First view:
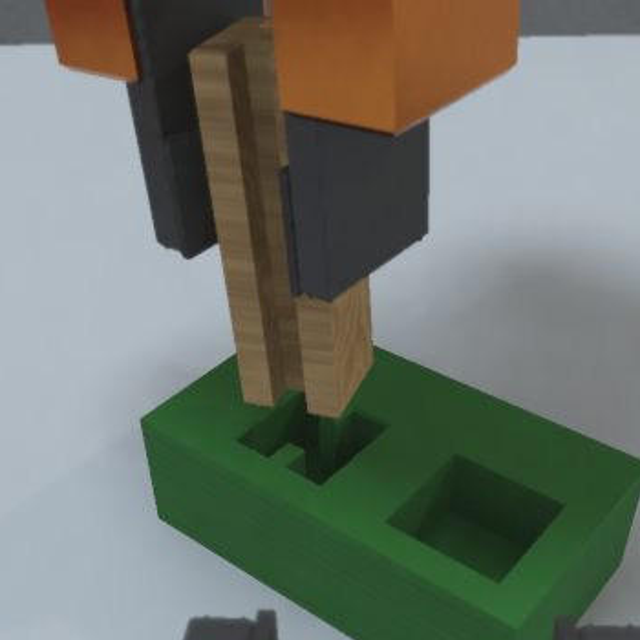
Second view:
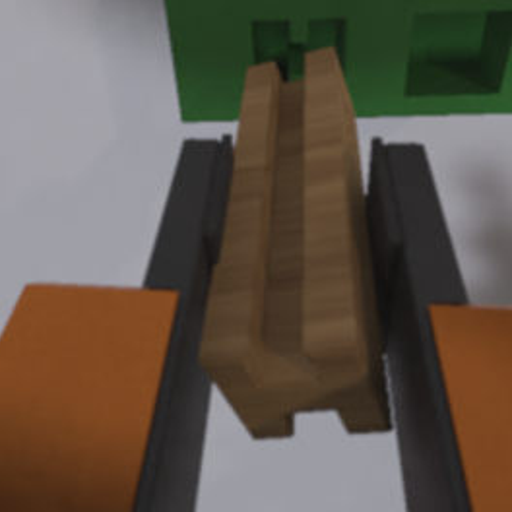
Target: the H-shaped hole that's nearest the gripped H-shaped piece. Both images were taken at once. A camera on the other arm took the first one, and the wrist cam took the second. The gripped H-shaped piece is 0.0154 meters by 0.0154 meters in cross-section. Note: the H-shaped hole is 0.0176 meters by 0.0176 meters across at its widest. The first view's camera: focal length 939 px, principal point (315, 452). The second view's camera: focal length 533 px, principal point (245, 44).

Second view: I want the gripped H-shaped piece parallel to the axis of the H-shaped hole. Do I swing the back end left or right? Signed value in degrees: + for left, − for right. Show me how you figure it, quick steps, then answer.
Tip at (302, 90)
50 mm back along its center line: (299, 385)
If it were straight, that would be at (338, 386)
The difference has a component of 38.6 px left
At about 10.01 px/mm, that's 38.6 / 10.01 = 3.9 mm
Its back end leans asin(3.9 / 50) = 4° that way, so its tip points right
Answer: -4

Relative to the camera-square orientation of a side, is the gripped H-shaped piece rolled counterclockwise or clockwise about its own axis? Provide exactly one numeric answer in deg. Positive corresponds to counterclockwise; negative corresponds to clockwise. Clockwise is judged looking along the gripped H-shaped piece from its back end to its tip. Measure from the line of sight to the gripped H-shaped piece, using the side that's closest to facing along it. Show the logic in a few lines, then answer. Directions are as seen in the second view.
Across its tip, its midline runs from (264, 99) to (342, 81)
Square to the camera, that would run from (262, 89) to (343, 91)
So it's rolled about 17° counterclockwise
Answer: 17

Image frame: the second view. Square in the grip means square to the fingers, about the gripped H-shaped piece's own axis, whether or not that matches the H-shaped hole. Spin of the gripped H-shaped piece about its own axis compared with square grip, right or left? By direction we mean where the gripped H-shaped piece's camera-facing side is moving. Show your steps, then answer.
Across its tip, its midline runs from (264, 99) to (342, 81)
Square in the fingers, that would run from (262, 90) to (343, 91)
So it's rolled about 17° left
Answer: Left

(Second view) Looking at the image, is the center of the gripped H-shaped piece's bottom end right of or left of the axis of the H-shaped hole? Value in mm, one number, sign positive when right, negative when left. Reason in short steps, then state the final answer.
Tip at (302, 90), H-shaped hole at (298, 60)
Gap along the axis ≈ 9.8 mm
Pushed straight in, it lands at (299, 61)
Its miss has a component of 0.4 px right
Scale that way ≈ 5.13 px/mm
Offset = 0.4 / 5.13 = 0.1 mm
Answer: 0.1

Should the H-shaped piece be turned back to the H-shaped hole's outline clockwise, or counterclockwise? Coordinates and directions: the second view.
clockwise

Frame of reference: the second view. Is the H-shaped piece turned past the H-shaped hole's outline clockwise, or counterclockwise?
counterclockwise
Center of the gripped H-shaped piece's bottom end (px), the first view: (310, 383)
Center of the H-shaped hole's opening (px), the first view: (311, 431)
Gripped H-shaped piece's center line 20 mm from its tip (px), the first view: (298, 267)
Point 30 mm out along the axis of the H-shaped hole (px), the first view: (306, 268)
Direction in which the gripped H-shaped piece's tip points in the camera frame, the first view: [0.08, 0.78, 0.62]
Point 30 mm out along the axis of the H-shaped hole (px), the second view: (311, 171)
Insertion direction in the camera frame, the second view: [0.02, -0.52, 0.86]
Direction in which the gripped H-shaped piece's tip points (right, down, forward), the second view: [0.10, -0.52, 0.85]
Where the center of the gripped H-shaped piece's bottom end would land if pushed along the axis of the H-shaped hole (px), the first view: (312, 432)
